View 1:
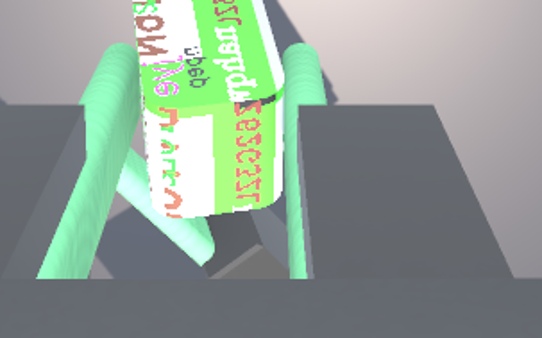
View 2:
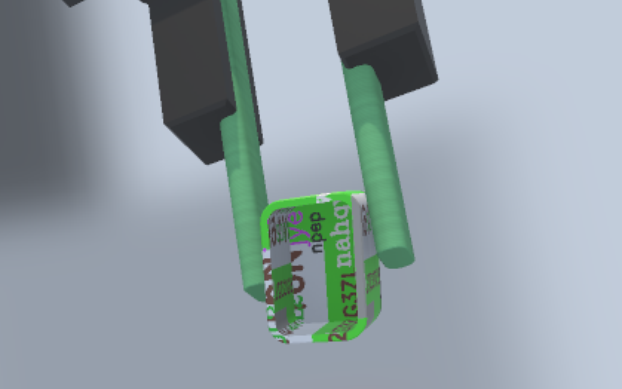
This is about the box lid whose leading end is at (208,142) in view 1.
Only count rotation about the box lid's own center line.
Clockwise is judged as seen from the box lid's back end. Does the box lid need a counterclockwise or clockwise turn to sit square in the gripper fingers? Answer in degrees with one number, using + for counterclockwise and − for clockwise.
-10.0
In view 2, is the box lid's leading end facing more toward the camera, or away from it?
toward
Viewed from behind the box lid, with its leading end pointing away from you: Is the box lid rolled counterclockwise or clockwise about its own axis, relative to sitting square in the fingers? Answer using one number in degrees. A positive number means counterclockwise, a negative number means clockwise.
10.0
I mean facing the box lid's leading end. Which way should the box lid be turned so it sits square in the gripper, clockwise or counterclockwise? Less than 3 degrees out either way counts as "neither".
counterclockwise
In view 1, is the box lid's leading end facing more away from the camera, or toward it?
away
